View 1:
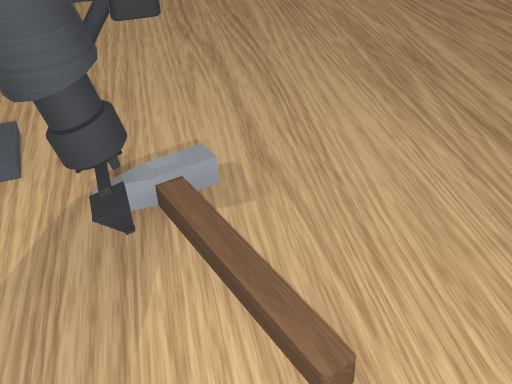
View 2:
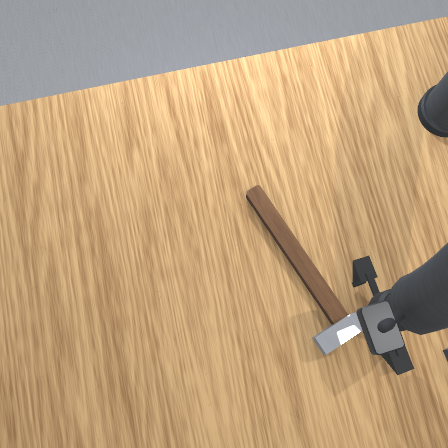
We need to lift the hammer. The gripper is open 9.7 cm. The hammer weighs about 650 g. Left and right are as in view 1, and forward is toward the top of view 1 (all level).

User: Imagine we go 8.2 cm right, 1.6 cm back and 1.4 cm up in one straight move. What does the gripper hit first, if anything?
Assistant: The hammer
